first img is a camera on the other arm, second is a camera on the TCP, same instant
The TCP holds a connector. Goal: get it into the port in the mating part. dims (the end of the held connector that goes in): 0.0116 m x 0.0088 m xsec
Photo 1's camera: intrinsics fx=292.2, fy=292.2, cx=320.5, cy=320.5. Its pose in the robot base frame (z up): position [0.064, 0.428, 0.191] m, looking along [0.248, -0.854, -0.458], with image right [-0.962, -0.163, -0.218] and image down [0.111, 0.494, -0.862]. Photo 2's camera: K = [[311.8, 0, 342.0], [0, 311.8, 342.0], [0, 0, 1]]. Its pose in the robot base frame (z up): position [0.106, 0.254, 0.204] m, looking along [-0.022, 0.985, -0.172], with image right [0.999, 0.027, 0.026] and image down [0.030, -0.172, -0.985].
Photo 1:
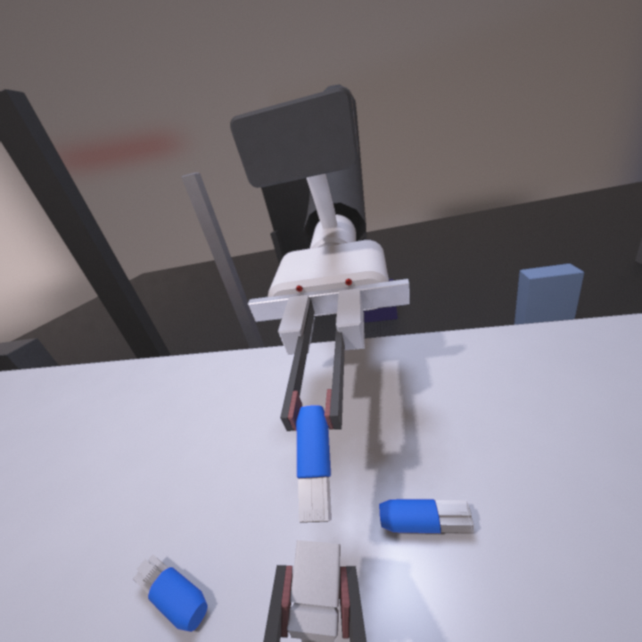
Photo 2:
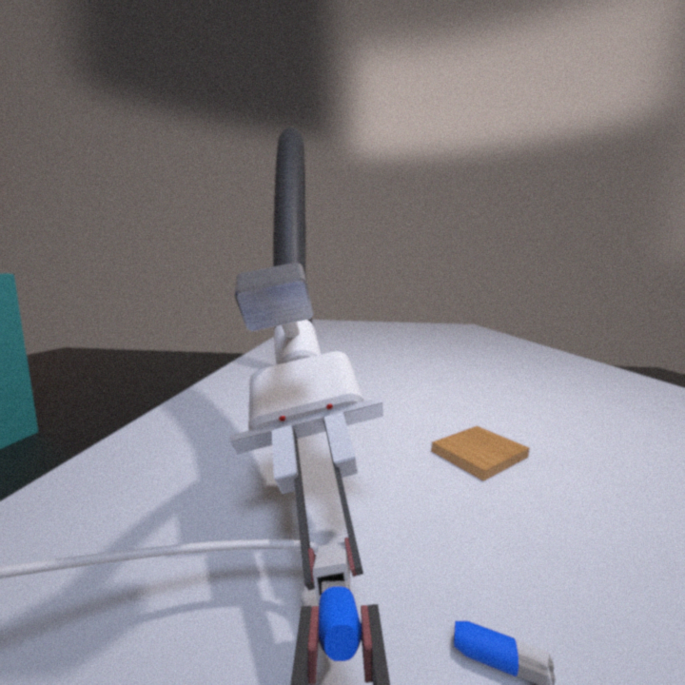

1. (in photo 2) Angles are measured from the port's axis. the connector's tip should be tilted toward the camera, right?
yes

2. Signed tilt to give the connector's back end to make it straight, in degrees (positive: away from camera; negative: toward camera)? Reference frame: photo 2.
+11°

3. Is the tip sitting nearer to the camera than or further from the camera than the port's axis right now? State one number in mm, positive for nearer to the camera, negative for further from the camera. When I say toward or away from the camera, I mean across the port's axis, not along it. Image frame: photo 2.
0.9

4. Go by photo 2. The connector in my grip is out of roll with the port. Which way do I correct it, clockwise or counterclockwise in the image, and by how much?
Counterclockwise, by 9°.

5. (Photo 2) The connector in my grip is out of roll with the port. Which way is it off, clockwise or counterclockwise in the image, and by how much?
Clockwise, by 9°.

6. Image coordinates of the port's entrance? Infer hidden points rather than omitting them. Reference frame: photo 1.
(319, 543)

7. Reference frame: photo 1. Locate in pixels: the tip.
(315, 521)

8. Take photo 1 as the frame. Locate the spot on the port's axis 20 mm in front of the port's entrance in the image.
(323, 483)

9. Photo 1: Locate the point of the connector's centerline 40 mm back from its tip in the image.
(312, 415)

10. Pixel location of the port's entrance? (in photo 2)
(331, 583)

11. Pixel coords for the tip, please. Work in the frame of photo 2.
(335, 590)

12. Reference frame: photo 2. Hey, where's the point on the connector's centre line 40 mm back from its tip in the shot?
(340, 637)

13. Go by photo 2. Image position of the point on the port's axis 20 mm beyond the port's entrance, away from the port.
(329, 613)

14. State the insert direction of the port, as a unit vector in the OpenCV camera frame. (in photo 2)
[0.02, 0.18, 0.98]

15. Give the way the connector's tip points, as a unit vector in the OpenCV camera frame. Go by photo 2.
[-0.07, 0.37, 0.93]

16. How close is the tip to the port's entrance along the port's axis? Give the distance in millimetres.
6.5 mm

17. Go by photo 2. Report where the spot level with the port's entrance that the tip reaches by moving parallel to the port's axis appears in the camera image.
(335, 581)

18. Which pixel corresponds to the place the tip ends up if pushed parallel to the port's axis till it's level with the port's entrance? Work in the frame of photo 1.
(313, 542)

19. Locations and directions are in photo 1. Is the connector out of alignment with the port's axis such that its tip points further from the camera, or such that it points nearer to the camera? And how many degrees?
further, 10 deg
